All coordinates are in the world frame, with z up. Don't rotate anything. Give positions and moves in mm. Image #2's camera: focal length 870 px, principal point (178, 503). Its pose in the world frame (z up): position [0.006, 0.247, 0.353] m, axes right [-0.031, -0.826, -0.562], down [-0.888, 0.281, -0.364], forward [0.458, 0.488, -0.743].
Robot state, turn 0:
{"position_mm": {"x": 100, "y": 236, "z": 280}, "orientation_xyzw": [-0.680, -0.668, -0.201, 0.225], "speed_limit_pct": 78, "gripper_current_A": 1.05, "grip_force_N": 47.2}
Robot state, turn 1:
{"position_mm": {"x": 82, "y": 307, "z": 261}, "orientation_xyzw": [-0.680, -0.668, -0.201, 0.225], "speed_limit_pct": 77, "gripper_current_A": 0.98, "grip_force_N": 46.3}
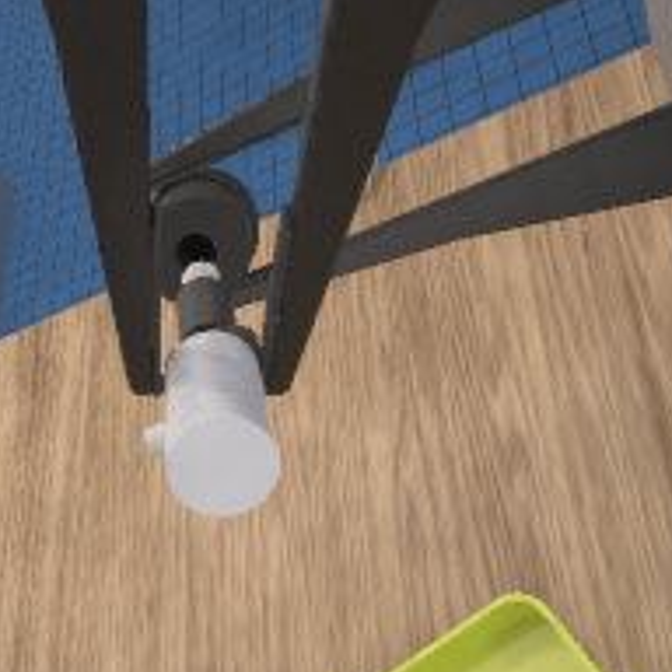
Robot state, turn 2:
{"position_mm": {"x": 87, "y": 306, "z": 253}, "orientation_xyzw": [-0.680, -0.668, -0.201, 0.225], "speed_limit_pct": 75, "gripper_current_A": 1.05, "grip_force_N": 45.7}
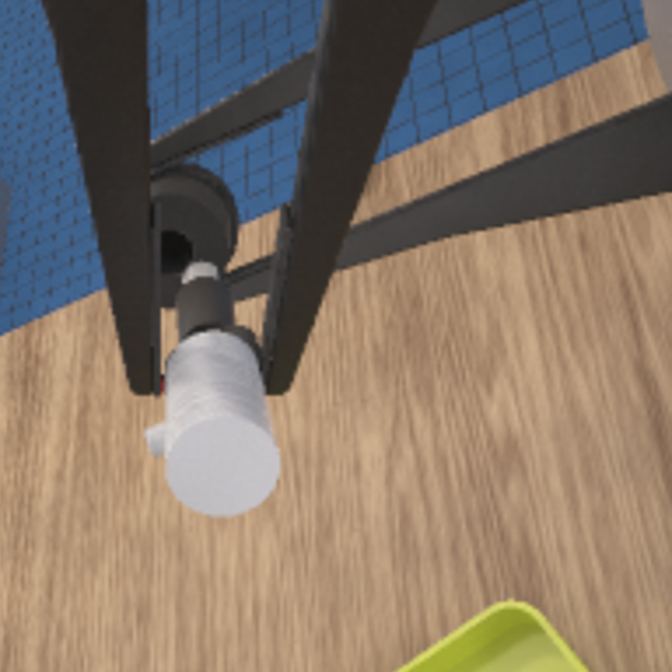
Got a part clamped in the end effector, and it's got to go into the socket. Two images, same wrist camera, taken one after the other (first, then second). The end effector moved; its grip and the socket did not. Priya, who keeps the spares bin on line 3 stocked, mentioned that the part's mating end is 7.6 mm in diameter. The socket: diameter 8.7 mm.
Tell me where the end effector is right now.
{"x": 87, "y": 306, "z": 253}

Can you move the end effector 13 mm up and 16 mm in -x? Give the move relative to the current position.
{"x": -16, "y": 0, "z": 13}

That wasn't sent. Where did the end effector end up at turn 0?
{"x": 100, "y": 236, "z": 280}

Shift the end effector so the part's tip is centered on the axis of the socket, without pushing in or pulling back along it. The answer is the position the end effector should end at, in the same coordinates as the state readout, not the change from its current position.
{"x": 90, "y": 309, "z": 260}
